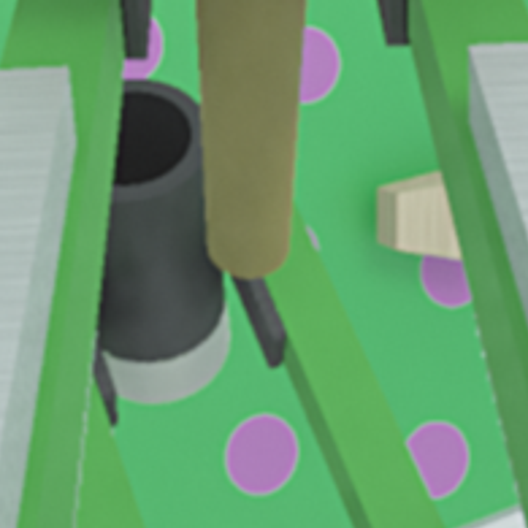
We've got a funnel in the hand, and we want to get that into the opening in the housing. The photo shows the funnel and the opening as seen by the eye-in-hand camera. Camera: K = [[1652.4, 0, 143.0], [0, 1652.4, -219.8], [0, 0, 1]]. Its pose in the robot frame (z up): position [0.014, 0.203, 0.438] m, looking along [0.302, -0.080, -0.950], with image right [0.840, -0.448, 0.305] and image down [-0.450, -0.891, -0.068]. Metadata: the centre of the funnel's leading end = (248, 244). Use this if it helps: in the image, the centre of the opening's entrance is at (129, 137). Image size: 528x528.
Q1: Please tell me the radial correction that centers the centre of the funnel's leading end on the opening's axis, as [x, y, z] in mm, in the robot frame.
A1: [-1.8, 14.2, -19.7]

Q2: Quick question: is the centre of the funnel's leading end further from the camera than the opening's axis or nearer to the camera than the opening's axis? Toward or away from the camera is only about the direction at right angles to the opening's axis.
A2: Nearer

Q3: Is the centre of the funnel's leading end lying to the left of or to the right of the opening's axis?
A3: Right

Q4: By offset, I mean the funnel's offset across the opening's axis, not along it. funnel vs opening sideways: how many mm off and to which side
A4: 12.7 mm, right

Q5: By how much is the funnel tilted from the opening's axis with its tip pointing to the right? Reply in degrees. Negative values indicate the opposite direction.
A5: -3

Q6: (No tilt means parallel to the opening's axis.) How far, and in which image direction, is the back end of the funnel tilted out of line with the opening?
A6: 3° to the right
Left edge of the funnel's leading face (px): (208, 247)
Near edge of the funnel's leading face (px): (253, 278)
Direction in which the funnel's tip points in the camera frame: [0.03, 0.81, 0.58]
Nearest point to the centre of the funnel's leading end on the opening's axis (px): (127, 120)
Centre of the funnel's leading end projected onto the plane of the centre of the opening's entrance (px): (249, 261)
